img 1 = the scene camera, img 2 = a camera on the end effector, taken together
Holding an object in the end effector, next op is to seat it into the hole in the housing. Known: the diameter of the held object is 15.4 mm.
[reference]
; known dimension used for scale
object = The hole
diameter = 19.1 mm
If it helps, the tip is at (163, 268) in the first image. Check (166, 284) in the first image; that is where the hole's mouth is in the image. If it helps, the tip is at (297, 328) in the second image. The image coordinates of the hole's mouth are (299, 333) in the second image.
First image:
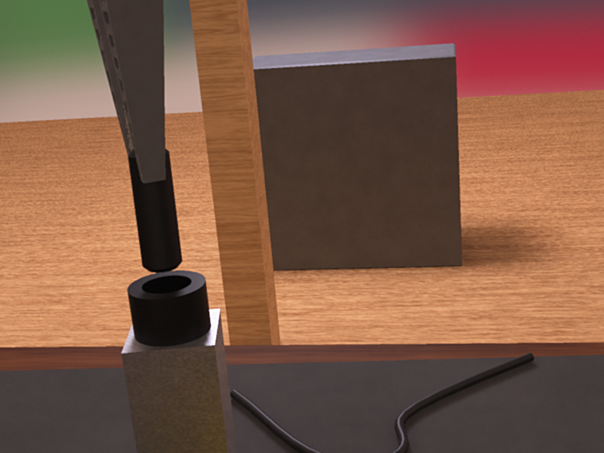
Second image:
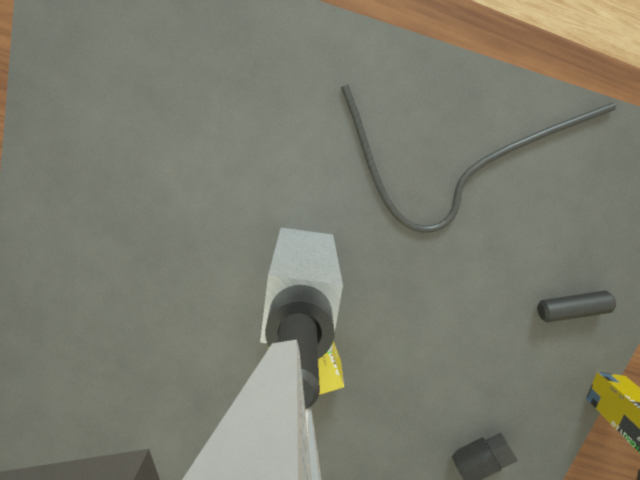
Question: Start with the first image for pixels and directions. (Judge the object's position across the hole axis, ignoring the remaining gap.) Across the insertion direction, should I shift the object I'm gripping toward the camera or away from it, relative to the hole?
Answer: I should shift it toward the camera.

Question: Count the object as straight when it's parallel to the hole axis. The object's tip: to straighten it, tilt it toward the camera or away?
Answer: Away, by 2°.

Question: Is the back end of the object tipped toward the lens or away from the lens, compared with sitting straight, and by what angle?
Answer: Away from the lens, 2°

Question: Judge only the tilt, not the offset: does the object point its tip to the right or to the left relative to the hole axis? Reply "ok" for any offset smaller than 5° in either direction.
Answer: ok
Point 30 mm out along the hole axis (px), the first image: (156, 209)
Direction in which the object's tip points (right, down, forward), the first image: [0.08, 0.96, 0.26]
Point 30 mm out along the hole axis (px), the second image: (297, 373)
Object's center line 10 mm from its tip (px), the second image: (297, 339)
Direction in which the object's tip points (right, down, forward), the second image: [-0.03, -0.25, 0.97]
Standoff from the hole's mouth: 5.0 mm
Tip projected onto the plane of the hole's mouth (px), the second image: (298, 323)
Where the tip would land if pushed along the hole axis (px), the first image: (164, 280)

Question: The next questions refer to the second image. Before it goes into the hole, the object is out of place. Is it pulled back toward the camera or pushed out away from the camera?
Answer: Pulled back

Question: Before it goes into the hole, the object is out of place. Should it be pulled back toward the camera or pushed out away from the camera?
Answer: Pushed out
